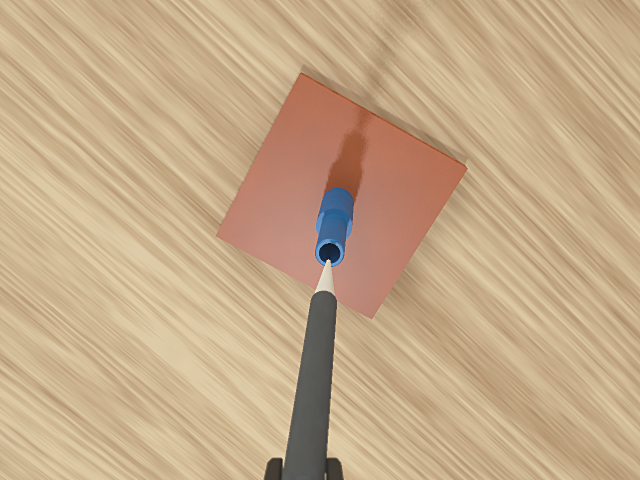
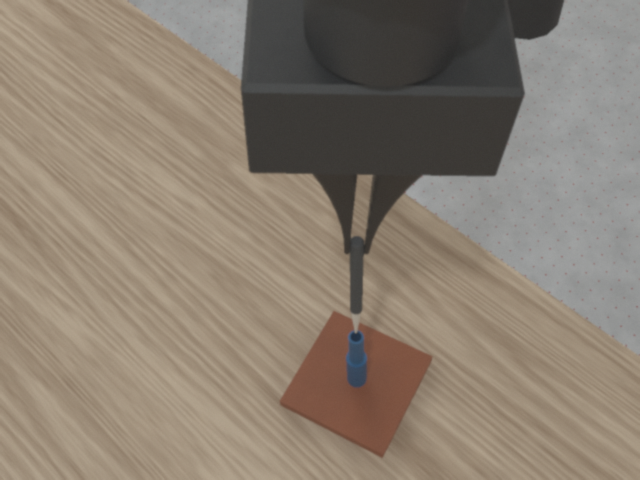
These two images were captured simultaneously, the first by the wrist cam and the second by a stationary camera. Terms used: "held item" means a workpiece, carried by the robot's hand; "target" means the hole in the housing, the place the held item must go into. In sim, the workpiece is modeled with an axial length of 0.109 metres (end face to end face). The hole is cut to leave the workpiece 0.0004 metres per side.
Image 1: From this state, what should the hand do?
It's lined up and straight, so guide it straight in.
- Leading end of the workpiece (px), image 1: (328, 261)
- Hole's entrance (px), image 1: (329, 253)
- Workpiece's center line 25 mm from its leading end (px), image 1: (325, 292)
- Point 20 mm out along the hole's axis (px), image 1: (326, 274)
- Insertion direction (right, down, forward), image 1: [0.07, -0.30, 0.95]
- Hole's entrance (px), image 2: (355, 336)
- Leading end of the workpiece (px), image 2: (355, 332)
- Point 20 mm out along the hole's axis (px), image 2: (355, 322)
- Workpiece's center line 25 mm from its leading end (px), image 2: (356, 314)
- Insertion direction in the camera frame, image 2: [0.05, 0.55, 0.83]
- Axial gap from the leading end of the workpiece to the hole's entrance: 7.2 mm
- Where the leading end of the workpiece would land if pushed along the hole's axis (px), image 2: (356, 337)
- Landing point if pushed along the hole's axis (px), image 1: (329, 254)
